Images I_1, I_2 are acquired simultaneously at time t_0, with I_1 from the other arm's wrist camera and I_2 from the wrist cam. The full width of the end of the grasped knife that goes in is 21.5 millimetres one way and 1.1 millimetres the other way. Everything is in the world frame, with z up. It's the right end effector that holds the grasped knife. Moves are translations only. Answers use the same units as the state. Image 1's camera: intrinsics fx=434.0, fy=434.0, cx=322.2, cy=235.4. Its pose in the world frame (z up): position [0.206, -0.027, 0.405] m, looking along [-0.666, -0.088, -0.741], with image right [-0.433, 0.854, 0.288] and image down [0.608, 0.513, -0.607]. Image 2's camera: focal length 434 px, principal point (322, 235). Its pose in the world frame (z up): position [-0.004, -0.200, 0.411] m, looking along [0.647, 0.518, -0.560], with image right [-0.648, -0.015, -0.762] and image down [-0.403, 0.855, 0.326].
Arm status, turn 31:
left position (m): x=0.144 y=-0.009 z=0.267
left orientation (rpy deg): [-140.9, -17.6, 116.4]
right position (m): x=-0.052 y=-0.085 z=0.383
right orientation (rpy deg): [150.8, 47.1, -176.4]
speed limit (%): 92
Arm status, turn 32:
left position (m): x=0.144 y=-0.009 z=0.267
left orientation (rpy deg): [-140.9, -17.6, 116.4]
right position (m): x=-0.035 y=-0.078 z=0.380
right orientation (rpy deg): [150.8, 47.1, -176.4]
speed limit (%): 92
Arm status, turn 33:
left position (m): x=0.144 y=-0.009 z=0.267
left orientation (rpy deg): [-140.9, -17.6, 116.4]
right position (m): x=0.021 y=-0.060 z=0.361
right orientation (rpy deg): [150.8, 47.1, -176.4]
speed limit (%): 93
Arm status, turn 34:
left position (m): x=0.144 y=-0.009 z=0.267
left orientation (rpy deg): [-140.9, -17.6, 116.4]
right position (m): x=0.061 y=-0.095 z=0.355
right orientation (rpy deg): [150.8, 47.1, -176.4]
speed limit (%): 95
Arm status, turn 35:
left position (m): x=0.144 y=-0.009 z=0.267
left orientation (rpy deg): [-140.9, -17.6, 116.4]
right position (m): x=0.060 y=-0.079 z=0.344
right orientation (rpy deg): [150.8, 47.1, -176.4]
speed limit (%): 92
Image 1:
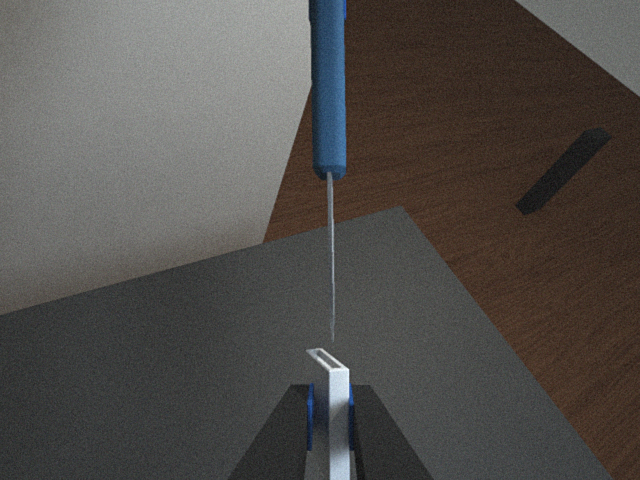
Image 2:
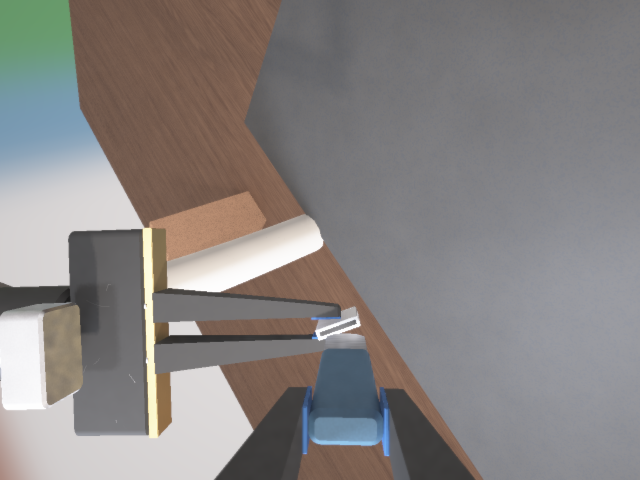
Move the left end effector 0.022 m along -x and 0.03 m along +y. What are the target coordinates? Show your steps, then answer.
Now at x=0.144 y=-0.009 z=0.267
Move by x=-0.022 y=0.030 z=0.000
x: 0.144 - 0.022 = 0.122
y: -0.009 + 0.030 = 0.021
z: 0.267 + 0.000 = 0.267
Answer: x=0.122 y=0.021 z=0.267
